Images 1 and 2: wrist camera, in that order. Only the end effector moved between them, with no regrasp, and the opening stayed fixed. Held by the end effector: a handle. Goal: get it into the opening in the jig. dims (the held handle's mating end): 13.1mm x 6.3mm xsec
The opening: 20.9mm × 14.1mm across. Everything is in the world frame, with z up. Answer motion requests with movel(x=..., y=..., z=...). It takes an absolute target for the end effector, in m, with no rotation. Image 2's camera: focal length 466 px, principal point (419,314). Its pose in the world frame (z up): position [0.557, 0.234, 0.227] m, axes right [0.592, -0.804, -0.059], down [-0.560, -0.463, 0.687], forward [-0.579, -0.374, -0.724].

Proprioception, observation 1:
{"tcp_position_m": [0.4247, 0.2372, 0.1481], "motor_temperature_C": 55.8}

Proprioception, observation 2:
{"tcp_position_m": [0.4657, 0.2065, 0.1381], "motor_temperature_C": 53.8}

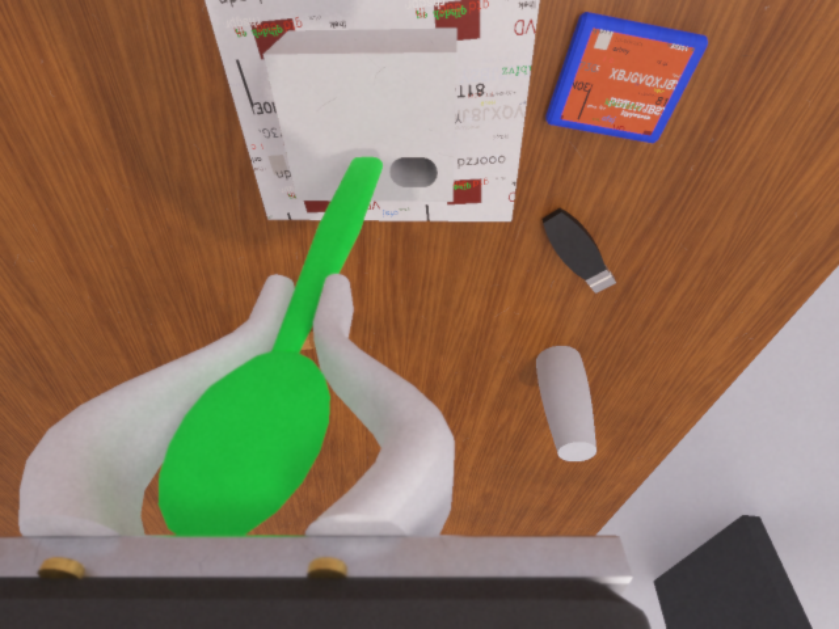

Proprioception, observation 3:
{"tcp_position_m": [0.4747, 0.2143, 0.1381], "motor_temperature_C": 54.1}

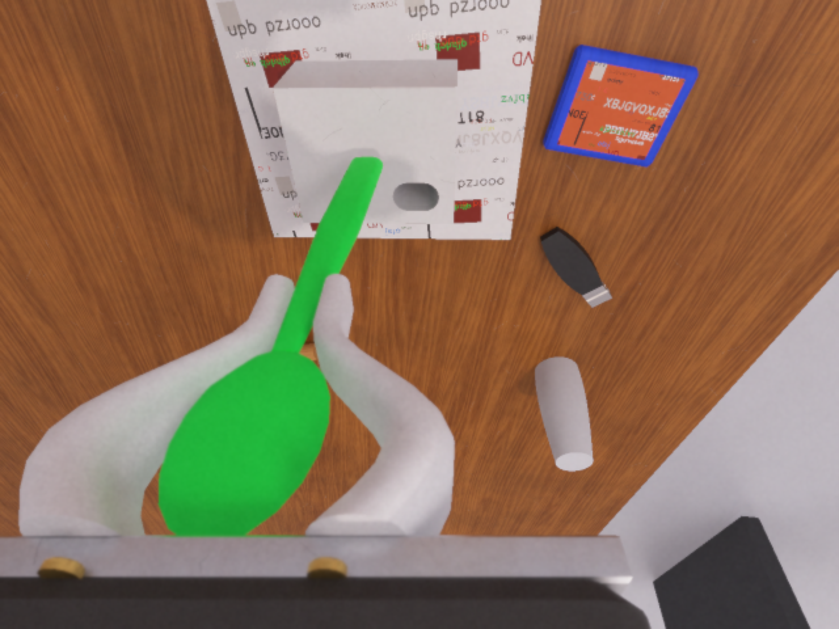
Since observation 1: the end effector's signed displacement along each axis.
[0.0500, -0.0229, -0.0100]

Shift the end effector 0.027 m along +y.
movel(x=0.4747, y=0.2413, z=0.1381)
